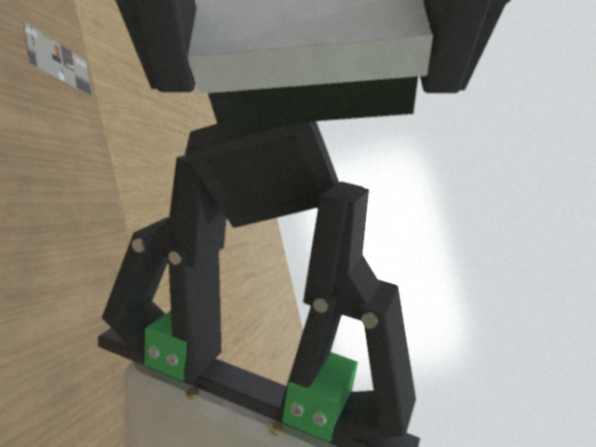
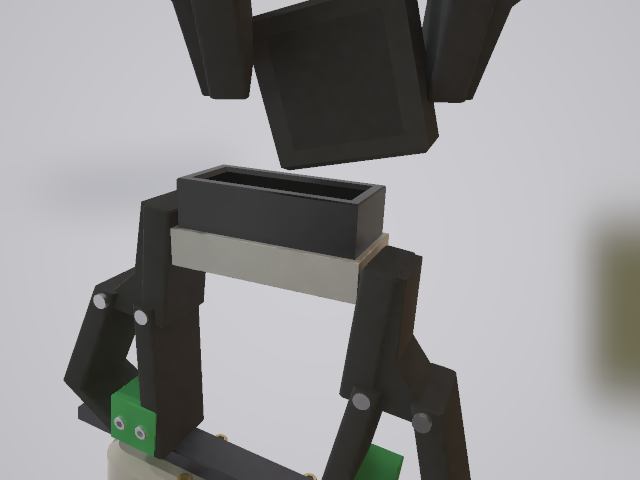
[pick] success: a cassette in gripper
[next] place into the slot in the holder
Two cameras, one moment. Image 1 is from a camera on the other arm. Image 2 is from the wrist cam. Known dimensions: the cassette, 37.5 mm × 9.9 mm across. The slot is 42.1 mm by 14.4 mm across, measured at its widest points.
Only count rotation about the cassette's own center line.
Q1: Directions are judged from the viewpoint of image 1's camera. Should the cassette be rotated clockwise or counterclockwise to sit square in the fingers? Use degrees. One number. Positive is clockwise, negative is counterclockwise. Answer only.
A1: +24
